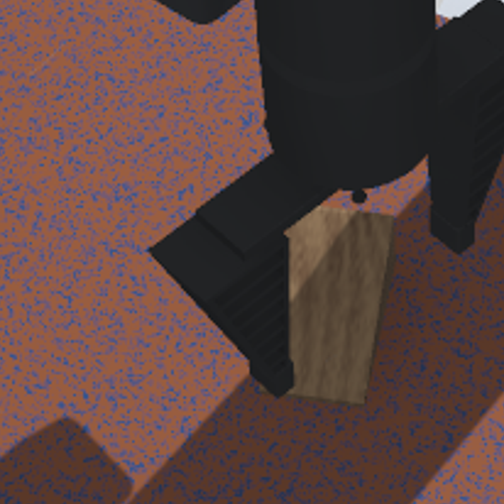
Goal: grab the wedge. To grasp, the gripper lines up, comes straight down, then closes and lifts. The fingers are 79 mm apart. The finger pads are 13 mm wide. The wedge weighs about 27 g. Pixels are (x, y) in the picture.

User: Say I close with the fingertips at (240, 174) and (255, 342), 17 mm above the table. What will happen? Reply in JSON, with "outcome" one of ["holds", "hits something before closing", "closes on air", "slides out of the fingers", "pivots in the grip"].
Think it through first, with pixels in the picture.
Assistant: Way in: clear.
Between the pads: nothing. They close 3 mm to the side of it.
Answer: {"outcome": "closes on air"}
